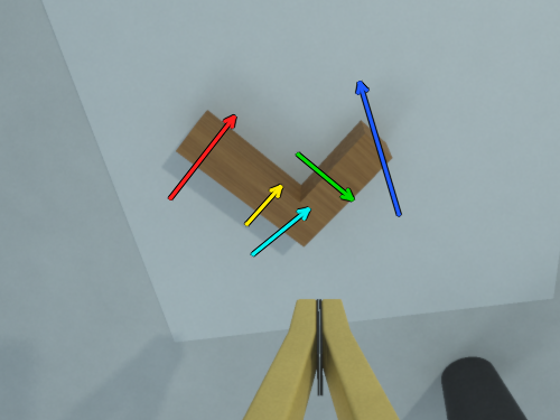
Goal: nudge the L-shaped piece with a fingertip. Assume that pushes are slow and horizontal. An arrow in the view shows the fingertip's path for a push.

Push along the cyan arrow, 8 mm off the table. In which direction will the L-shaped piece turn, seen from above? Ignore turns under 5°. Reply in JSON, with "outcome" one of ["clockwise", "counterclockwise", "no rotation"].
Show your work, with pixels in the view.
The push goes from [252, 254] to [308, 209].
In the view, it goes mostly right.
The center of mass is at [289, 177].
The push's line passes below the center of mass.
Pushing right, below the center of mass, turns it counterclockwise.
Answer: {"outcome": "counterclockwise"}
